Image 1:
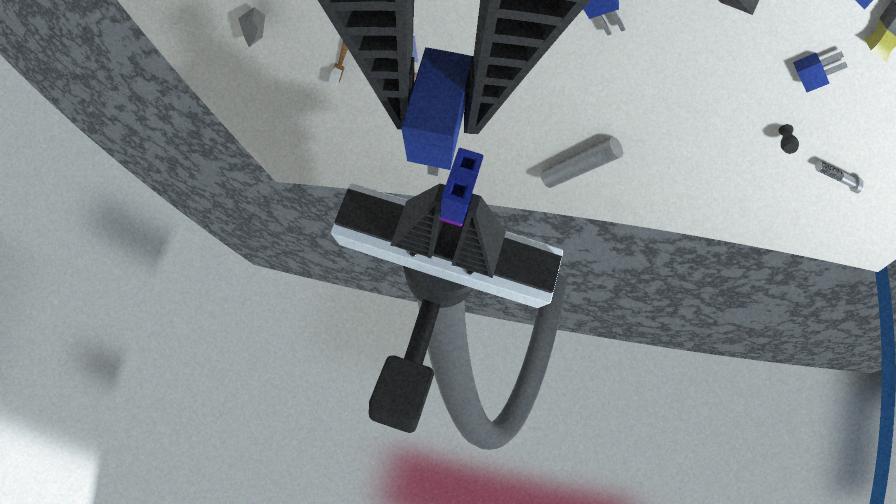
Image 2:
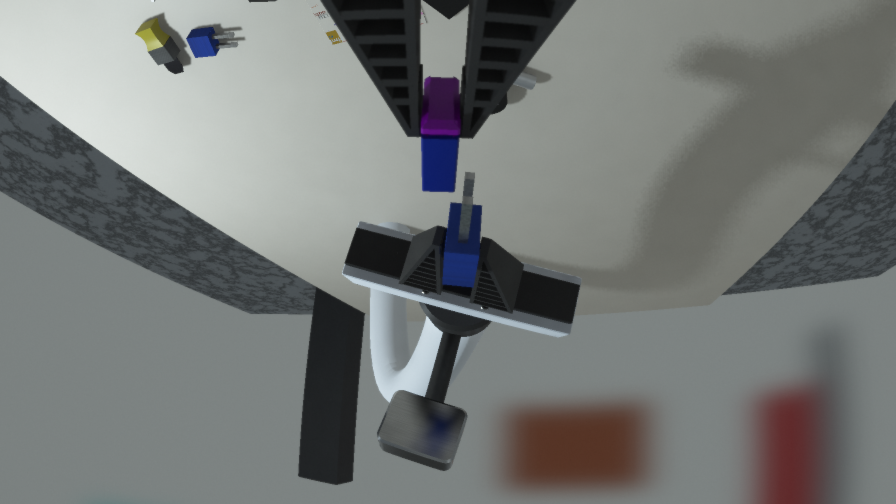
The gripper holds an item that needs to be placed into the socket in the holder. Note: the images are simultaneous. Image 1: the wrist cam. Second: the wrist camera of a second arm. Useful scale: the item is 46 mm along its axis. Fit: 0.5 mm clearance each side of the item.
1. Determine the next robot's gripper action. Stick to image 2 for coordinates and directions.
Tilt the item's back end 6° away from the viewer, pivoting on its leading end. Twist it 5° clockwise, as seen from its back end. Move the item 10 mm to the left. Then guide it straight in.

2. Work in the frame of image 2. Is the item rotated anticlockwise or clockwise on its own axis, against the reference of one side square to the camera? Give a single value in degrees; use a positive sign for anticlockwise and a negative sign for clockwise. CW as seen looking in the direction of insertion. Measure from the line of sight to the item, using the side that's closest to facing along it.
-1

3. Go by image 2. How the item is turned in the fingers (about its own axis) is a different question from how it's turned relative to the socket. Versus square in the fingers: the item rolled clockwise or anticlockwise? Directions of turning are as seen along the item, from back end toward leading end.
Clockwise
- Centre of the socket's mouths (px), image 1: (463, 175)
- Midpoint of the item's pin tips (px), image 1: (437, 154)
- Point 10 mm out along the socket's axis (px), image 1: (465, 164)
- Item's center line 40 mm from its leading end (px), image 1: (438, 100)
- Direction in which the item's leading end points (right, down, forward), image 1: [-0.03, 0.14, 0.99]
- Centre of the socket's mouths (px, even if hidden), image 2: (439, 164)
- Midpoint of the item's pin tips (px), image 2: (468, 187)
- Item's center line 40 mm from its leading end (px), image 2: (461, 253)
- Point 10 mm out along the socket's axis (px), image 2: (438, 184)
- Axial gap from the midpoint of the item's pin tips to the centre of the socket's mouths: 11 mm
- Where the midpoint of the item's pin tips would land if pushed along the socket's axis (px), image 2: (471, 166)
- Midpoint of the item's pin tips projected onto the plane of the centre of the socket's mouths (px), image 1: (436, 168)

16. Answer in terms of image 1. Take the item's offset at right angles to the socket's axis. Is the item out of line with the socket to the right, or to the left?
left

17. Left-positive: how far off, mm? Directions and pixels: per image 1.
10 mm
